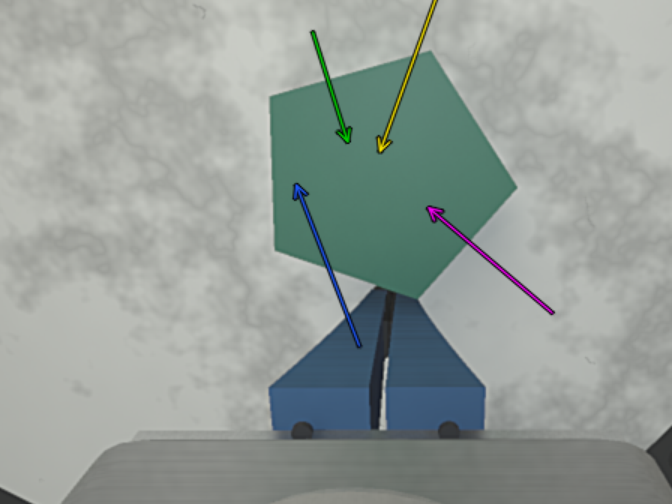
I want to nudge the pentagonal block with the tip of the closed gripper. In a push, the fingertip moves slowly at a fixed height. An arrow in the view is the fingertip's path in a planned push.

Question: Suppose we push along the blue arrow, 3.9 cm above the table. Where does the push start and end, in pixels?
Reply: From [359, 346] to [296, 185]

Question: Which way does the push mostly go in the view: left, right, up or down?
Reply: up

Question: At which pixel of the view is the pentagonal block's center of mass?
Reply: [387, 163]

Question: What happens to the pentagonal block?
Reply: It slides, and turns clockwise by about 35° (seen from above).
